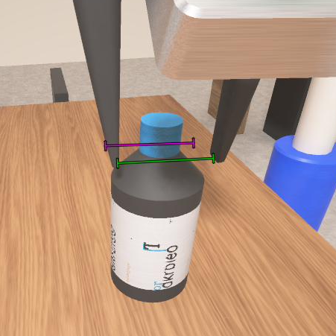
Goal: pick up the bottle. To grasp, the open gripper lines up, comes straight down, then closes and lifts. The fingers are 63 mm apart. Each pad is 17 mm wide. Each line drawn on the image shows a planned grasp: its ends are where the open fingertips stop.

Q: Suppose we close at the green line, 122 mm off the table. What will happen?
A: It slips out as the fingers close.
